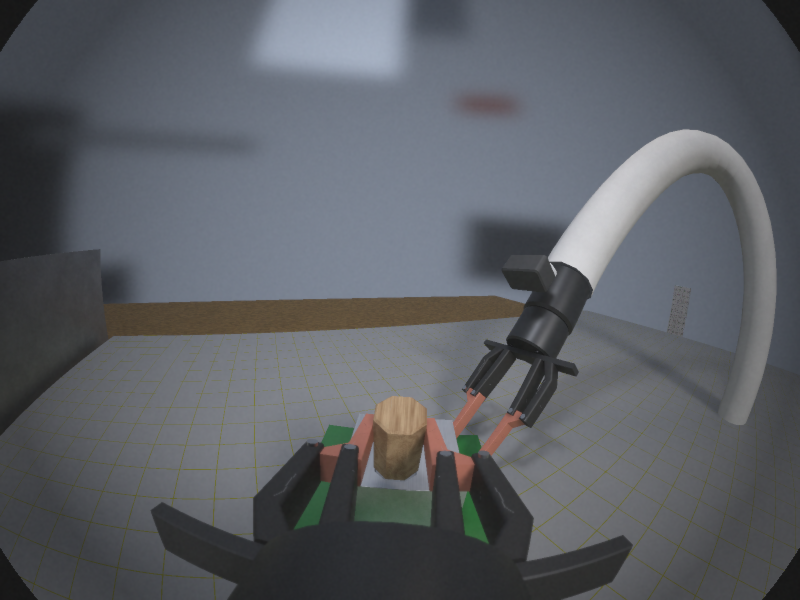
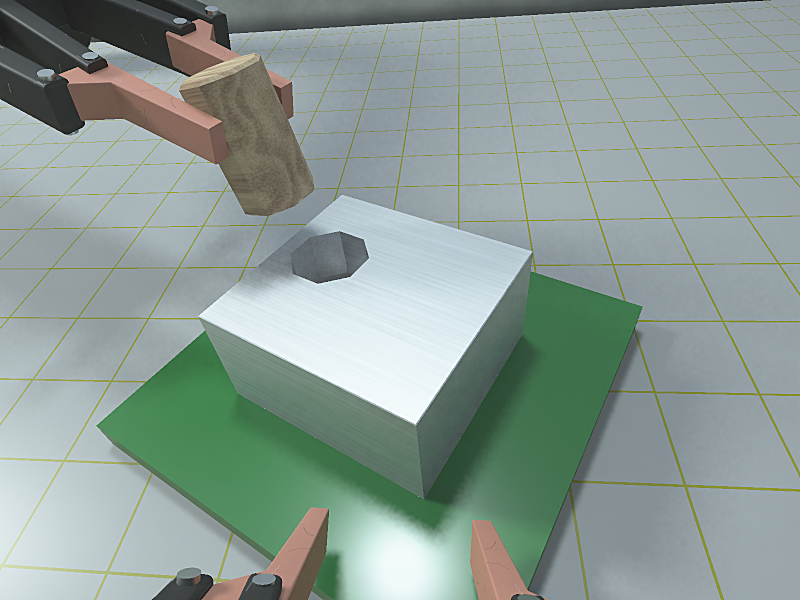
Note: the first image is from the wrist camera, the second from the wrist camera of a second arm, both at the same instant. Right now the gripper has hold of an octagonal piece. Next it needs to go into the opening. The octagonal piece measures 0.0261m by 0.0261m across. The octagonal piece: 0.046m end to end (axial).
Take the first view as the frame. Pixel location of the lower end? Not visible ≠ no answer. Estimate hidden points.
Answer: [396, 462]
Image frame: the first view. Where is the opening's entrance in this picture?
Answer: [396, 467]
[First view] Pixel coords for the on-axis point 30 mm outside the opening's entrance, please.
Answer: [398, 434]
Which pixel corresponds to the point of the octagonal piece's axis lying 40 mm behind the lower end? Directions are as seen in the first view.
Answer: [400, 420]
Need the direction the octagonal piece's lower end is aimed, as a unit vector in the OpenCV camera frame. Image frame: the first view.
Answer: [-0.06, 0.91, 0.42]
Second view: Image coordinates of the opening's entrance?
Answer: [329, 256]
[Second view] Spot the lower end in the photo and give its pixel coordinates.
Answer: [281, 198]
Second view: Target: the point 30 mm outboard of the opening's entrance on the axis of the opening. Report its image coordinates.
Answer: [313, 186]
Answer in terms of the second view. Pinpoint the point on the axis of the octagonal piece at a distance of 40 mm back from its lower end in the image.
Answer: [228, 87]
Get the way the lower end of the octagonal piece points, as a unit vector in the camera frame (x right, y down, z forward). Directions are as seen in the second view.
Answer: [0.29, 0.77, 0.57]
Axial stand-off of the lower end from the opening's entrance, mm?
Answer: 20 mm
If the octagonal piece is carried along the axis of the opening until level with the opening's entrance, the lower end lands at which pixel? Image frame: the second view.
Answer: [293, 242]
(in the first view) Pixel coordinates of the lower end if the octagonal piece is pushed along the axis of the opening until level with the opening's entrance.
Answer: [394, 485]
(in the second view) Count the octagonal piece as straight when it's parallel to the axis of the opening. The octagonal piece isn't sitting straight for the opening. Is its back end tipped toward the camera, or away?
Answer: Away
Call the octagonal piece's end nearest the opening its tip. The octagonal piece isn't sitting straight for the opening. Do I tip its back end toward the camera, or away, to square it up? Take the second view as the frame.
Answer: Toward
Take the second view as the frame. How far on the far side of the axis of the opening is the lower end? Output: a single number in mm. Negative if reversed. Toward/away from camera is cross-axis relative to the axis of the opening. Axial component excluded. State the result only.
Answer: 13
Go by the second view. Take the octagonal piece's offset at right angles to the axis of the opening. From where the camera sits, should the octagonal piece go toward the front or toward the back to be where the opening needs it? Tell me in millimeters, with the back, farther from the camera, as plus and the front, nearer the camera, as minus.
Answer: -13 mm
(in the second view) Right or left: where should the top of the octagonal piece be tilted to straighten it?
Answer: right
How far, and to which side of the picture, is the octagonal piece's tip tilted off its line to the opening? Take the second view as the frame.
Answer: 10° to the right
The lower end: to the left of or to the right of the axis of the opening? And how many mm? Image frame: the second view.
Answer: left, 12 mm
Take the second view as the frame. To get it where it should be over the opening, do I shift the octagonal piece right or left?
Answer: right
